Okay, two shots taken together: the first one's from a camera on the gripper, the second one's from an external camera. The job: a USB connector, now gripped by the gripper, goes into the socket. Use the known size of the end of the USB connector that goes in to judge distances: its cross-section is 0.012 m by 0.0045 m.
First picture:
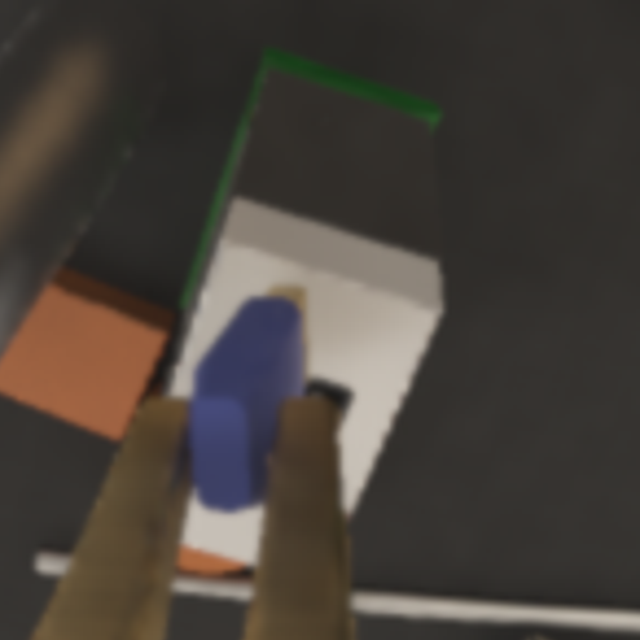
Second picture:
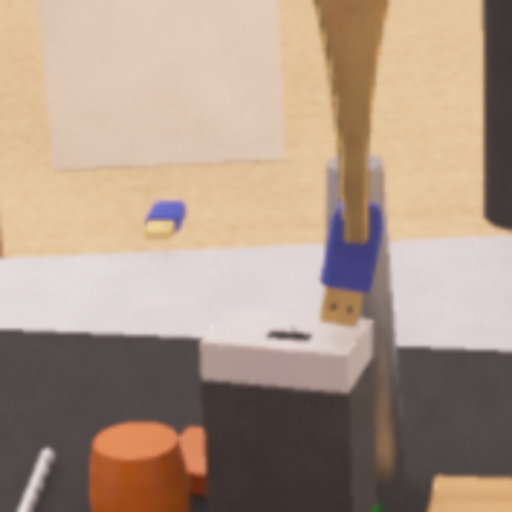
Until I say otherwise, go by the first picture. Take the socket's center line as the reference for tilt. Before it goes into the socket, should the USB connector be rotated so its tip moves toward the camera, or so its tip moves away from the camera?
It should be rotated so its tip moves toward the camera.
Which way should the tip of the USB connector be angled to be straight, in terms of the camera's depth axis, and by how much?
Toward the camera, 12°
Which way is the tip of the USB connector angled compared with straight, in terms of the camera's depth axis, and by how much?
Away from the camera, 12°
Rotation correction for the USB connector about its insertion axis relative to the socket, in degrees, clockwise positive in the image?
+21
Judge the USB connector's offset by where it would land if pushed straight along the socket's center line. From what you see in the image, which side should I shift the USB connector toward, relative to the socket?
The right
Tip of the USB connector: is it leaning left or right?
Right.
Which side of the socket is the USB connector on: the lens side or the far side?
the lens side
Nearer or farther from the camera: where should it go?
farther
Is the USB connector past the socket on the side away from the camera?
No
